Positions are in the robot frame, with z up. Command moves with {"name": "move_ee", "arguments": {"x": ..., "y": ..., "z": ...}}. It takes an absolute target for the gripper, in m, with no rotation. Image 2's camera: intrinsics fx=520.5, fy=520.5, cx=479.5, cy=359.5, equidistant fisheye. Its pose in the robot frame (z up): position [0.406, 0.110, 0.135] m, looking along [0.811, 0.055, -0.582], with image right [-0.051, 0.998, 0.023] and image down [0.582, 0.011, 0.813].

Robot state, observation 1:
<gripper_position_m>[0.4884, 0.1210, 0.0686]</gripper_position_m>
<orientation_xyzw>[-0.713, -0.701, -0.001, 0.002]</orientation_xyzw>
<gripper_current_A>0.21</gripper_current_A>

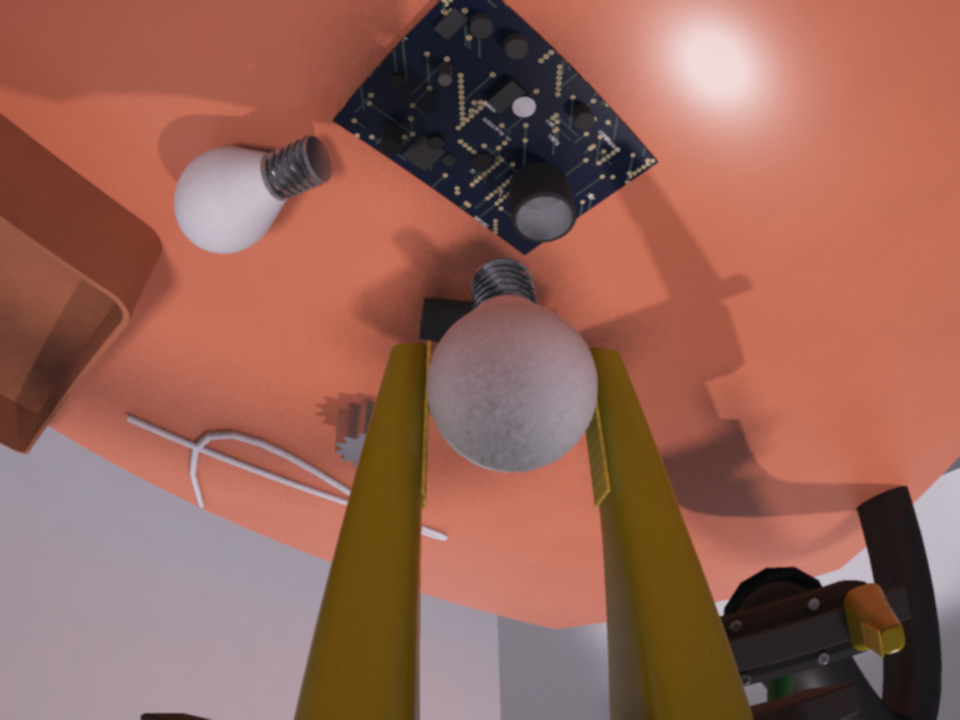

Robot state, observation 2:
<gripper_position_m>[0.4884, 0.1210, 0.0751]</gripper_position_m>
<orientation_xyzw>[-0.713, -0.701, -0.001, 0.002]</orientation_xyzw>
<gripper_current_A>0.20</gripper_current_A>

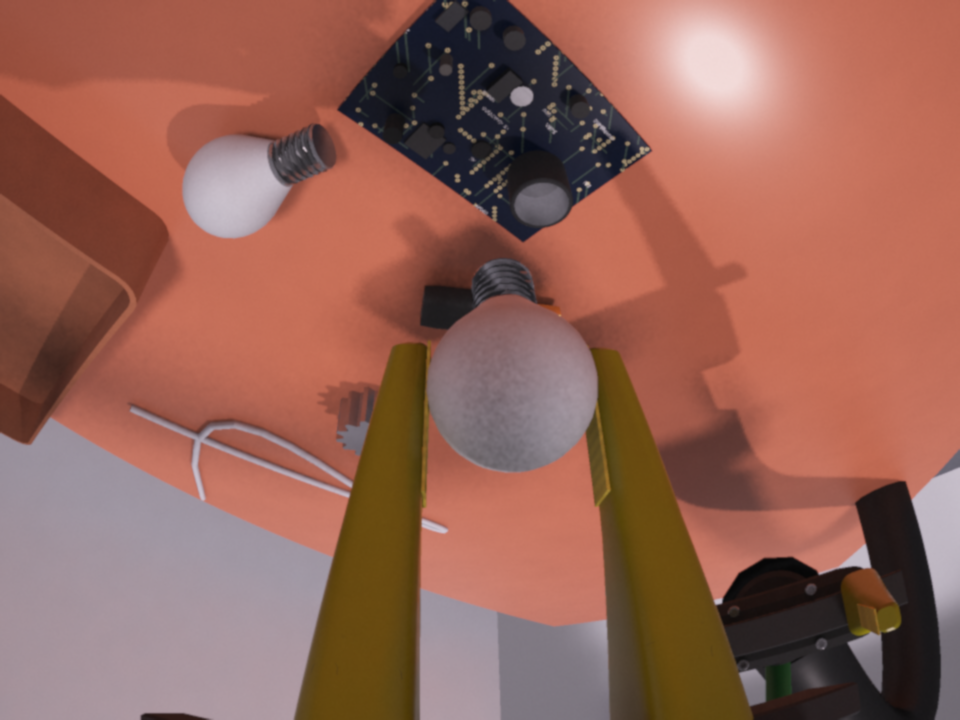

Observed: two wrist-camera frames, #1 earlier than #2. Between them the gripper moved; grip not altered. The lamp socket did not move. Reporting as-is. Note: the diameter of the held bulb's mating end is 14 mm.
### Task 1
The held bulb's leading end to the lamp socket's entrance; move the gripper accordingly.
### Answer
{"name": "move_ee", "arguments": {"x": 0.4934, "y": 0.1345, "z": 0.0390}}

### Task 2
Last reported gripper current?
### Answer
0.20 A

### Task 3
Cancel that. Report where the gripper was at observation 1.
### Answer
[0.4884, 0.1210, 0.0686]
